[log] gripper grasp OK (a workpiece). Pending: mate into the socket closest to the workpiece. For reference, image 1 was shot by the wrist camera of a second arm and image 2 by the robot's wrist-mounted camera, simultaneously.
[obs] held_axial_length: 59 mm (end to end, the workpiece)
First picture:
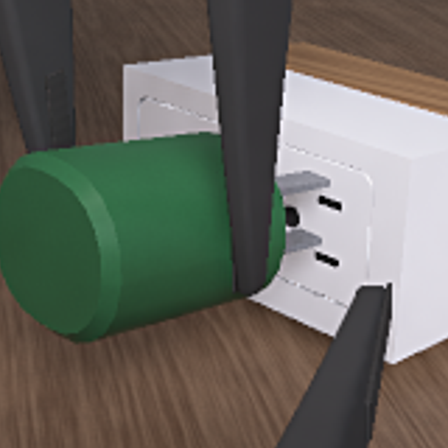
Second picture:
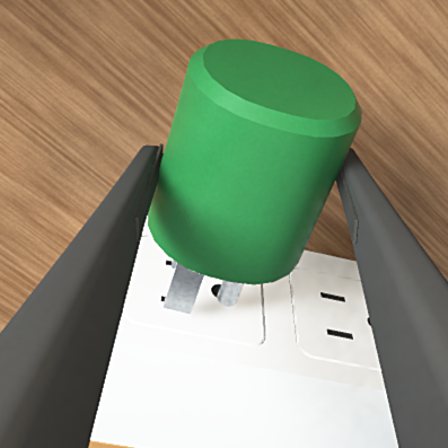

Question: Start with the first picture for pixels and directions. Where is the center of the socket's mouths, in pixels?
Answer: [310, 224]

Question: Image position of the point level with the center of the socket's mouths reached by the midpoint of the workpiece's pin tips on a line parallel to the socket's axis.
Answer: [311, 196]

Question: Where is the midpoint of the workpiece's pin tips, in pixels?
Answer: [298, 199]

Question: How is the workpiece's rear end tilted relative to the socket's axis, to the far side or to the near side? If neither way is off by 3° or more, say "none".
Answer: none

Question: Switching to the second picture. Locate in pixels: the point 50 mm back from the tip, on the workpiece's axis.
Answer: [266, 115]

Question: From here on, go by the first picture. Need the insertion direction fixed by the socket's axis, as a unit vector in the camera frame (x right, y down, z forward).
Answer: [0.59, -0.23, 0.77]

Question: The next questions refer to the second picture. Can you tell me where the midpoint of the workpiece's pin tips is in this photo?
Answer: [201, 294]

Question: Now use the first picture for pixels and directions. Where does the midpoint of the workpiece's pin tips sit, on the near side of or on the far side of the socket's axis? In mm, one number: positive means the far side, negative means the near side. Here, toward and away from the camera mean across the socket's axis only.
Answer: -2.6

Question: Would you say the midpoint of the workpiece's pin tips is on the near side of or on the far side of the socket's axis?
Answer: near side

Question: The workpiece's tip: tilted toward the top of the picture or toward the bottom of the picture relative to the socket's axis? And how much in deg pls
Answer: down, 3°

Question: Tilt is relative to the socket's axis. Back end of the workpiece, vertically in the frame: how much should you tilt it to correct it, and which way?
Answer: 3°, down

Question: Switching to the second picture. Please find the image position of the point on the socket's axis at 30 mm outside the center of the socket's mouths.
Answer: [231, 187]

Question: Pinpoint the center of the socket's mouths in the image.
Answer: [197, 286]

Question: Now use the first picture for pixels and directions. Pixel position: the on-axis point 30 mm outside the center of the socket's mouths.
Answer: [199, 258]

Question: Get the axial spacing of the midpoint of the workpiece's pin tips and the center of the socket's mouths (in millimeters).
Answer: 3.7 mm

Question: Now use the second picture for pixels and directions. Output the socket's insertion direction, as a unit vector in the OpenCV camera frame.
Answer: [-0.29, 0.84, 0.45]

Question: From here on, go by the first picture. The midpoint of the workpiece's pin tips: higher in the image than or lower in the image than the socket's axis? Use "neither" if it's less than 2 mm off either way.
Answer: higher

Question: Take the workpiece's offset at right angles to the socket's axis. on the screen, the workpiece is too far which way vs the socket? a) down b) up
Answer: b

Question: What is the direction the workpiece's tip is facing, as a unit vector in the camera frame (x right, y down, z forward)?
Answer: [0.58, -0.18, 0.79]

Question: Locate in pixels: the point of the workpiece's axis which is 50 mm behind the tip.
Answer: [91, 241]

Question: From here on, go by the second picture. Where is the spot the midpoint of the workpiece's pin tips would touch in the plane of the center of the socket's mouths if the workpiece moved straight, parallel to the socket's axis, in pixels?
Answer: [197, 305]

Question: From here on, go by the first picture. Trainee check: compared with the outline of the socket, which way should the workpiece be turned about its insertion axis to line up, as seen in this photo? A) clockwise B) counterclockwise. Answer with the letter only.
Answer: B

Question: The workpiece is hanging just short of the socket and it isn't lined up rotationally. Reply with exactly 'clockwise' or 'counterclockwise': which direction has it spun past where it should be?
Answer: clockwise

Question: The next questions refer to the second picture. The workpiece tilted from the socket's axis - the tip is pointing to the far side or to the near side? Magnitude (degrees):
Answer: far side, 3°

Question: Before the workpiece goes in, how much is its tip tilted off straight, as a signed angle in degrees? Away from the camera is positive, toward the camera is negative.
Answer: +3°
